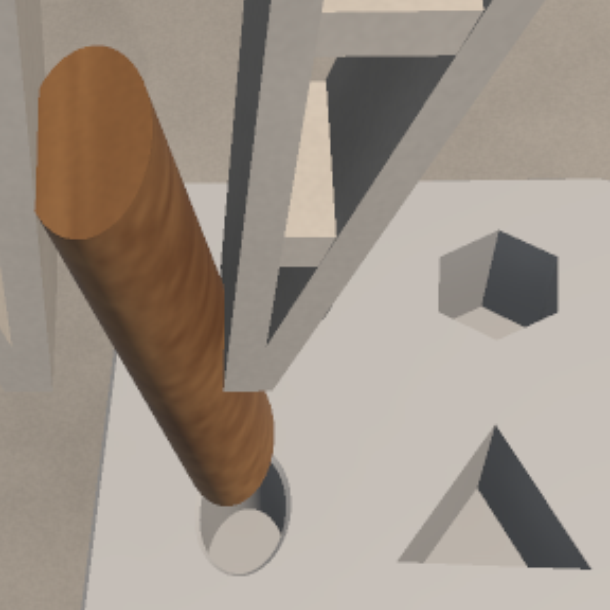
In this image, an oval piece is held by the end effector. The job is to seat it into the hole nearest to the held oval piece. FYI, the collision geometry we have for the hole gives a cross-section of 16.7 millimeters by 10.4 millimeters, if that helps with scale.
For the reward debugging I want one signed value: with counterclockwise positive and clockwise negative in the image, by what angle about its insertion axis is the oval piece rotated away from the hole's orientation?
5.7°
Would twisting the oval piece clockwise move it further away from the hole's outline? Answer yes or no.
No
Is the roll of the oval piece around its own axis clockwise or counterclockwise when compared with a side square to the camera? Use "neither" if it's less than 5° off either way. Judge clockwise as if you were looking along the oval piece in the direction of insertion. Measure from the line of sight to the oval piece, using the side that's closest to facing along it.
clockwise
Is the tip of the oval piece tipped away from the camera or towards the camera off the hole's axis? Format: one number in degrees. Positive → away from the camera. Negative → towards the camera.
+4.6
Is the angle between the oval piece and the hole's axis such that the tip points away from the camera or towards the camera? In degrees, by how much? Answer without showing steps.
away, 4.6°
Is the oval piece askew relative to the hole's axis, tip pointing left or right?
right
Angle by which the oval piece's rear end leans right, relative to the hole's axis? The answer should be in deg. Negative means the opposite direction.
-10.3
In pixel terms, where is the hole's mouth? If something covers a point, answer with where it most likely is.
x=242, y=509
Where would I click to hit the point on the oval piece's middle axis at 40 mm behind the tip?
x=121, y=214
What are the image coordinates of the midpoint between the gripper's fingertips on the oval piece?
x=138, y=327
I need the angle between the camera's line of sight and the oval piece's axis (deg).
29.1°
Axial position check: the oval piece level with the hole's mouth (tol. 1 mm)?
no
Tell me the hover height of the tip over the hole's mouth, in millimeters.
17 mm
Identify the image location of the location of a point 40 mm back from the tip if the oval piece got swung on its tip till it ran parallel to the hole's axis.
x=209, y=164
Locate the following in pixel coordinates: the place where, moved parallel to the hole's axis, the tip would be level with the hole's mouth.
x=233, y=509
